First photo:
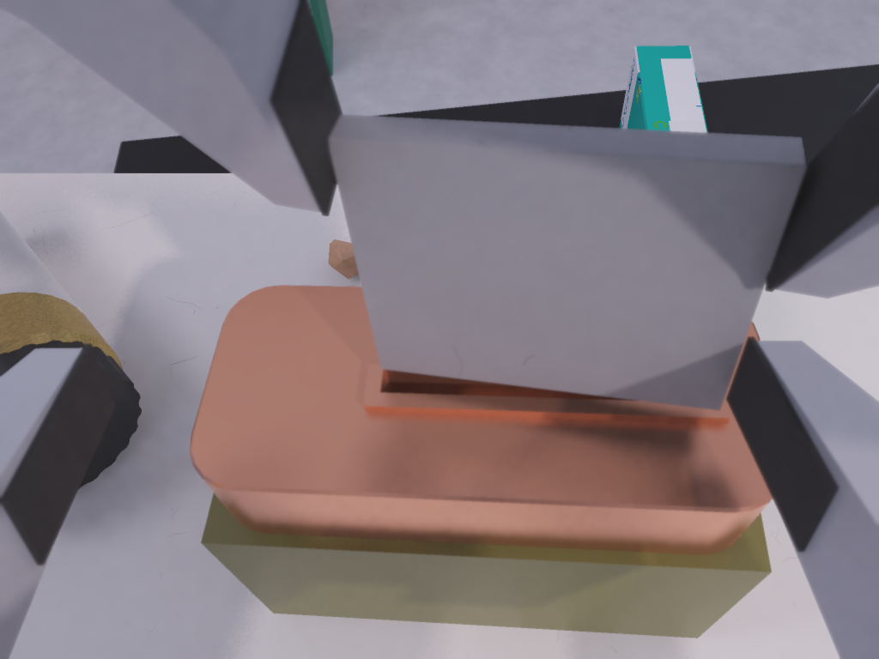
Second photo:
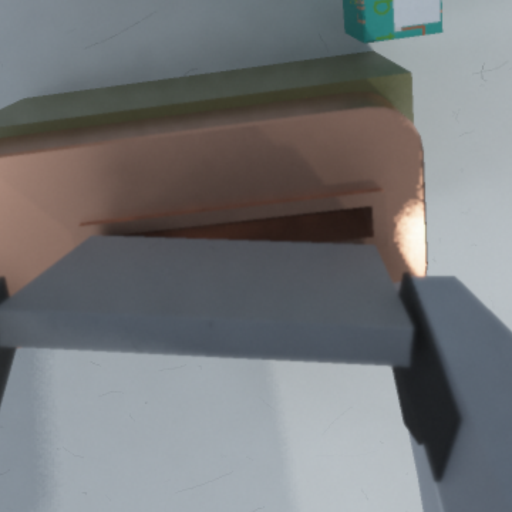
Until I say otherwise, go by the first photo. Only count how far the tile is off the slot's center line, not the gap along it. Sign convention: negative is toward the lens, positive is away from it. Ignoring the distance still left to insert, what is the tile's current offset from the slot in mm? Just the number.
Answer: -1.9
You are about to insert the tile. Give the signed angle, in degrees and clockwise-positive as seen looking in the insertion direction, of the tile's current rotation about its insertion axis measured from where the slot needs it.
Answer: +8°
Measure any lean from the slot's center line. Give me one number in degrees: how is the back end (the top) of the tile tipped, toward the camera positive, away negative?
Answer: -7°
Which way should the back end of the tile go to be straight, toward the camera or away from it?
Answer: Toward the camera, by 7°.
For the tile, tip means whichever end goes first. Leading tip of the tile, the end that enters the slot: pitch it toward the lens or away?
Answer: Away
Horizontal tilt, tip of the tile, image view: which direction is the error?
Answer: Right
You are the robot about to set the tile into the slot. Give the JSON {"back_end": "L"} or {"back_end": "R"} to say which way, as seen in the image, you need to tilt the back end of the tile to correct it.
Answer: {"back_end": "R"}
